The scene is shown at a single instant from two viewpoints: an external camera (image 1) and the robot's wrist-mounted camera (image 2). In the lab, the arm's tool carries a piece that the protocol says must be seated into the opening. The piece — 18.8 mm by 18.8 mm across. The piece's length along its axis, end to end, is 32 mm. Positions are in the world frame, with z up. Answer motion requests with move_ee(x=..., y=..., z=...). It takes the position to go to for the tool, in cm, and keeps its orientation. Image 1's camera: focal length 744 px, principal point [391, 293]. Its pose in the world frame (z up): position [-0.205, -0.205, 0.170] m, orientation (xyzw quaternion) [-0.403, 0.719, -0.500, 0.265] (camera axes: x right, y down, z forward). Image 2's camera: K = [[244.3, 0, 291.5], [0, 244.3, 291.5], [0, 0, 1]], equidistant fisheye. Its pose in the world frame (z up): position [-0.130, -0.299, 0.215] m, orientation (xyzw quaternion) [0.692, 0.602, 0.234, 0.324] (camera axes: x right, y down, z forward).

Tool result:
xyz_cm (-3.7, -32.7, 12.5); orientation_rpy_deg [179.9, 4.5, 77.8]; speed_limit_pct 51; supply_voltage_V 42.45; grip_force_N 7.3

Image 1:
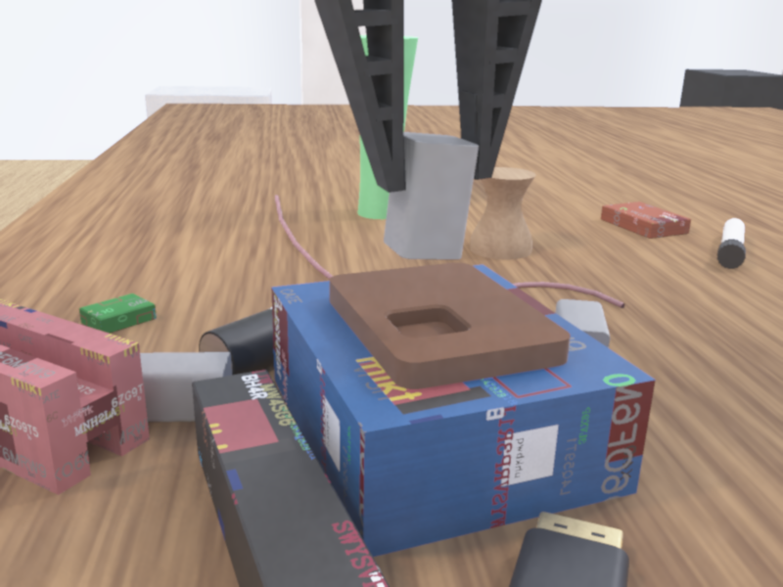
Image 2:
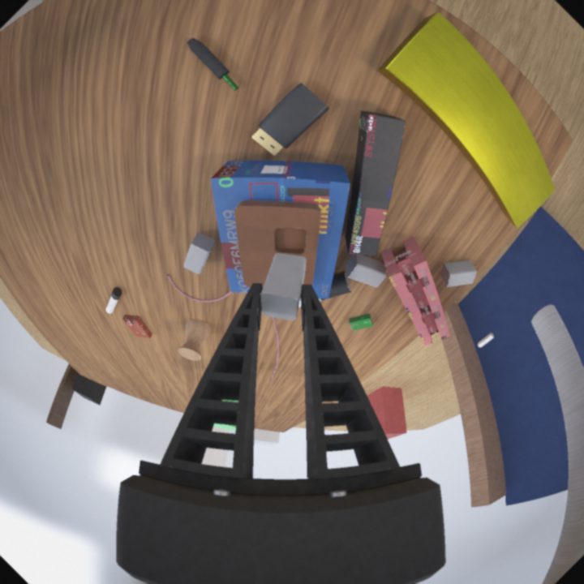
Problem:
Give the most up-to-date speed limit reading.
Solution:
51%

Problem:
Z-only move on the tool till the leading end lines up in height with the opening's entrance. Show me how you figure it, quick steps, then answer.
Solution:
Now at (-3.7, -32.7, 12.5)
Move by (0.0, 0.0, -2.1)
x: -3.7 + 0.0 = -3.7
y: -32.7 + 0.0 = -32.7
z: 12.5 - 2.1 = 10.4
=> move_ee(x=-3.7, y=-32.7, z=10.4)
